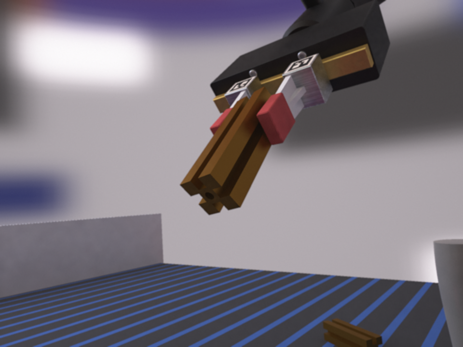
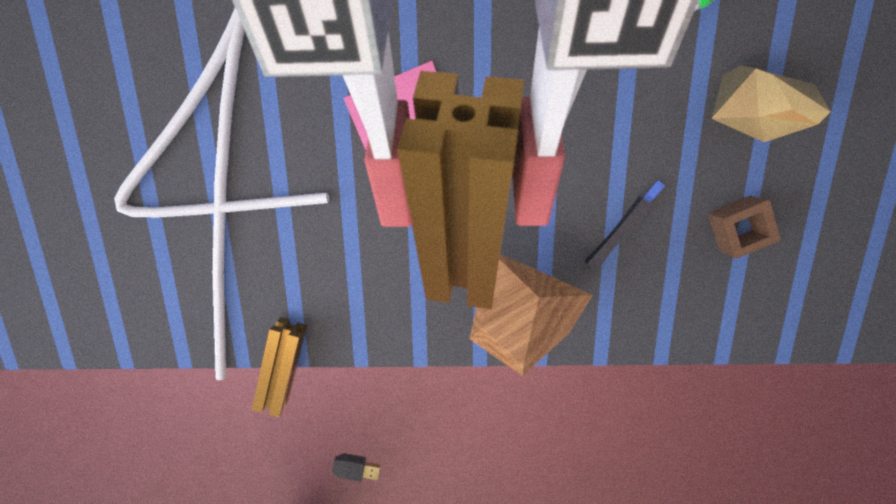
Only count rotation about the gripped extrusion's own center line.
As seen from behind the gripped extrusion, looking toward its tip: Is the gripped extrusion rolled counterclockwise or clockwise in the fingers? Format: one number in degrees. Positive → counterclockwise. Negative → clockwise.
-9
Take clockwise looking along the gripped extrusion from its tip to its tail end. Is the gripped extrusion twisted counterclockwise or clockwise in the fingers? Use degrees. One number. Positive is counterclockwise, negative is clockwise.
9
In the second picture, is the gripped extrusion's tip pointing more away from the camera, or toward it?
away
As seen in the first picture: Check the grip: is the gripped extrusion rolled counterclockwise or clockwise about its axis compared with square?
counterclockwise
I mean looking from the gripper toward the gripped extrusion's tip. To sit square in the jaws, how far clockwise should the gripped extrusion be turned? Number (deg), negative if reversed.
-9
